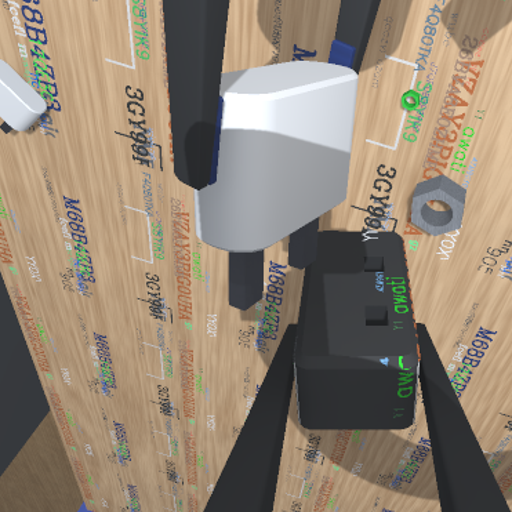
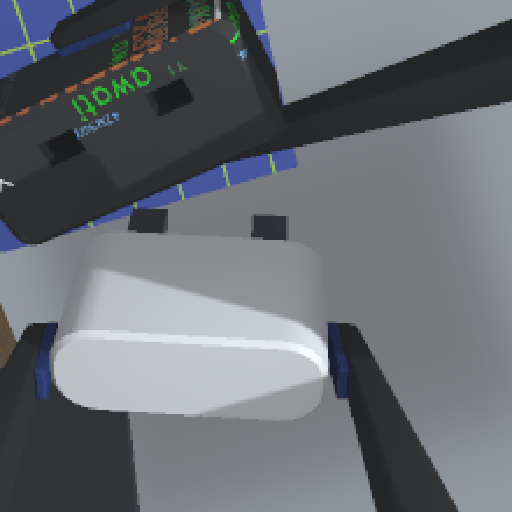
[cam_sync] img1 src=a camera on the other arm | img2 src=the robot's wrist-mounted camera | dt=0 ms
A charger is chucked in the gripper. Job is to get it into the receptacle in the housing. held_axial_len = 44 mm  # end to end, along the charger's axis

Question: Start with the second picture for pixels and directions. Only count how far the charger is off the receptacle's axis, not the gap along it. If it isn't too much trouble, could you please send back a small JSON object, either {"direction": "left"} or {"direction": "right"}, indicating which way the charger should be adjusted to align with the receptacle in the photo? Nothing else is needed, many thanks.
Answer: {"direction": "left"}
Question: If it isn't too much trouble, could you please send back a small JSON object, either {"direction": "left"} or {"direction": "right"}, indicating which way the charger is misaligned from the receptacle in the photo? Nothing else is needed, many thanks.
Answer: {"direction": "right"}
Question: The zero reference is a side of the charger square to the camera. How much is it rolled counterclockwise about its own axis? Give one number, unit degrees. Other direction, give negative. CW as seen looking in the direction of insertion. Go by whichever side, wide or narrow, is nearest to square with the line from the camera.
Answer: 5.8
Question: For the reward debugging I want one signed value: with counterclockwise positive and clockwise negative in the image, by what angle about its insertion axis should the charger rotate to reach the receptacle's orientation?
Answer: 27.3°
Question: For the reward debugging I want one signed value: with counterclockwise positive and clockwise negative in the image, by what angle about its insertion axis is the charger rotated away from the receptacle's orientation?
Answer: -27.3°
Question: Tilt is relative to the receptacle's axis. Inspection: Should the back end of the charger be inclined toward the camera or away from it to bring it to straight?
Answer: The back end should be inclined 3.3° away from the camera.
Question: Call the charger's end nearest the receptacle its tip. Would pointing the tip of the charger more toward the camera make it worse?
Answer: No
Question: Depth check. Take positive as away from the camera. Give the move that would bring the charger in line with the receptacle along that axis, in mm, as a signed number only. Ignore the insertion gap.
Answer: -16.1
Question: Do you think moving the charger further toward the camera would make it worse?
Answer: No
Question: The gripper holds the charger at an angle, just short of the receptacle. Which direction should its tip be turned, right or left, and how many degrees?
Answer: Left, 6.3 degrees
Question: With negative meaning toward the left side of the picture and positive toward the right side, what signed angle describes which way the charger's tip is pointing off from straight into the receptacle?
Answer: +6.3°
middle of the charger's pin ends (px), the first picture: (275, 282)
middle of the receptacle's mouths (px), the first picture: (375, 288)
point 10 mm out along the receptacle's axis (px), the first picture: (375, 252)
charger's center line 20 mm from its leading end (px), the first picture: (279, 197)
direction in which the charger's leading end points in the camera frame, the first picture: [-0.11, 0.85, 0.51]
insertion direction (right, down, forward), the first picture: [-0.01, 0.82, 0.57]
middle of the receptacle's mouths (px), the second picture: (114, 123)
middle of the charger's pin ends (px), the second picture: (210, 220)
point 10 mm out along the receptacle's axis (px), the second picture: (112, 153)
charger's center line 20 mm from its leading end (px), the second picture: (201, 284)
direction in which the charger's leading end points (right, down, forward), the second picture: [0.07, -0.60, 0.80]
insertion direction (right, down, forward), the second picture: [-0.04, -0.65, 0.76]
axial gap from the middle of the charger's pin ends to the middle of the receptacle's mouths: 6.6 mm
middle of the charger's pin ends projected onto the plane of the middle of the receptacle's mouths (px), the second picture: (209, 199)
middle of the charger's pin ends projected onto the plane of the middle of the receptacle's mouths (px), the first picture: (278, 306)
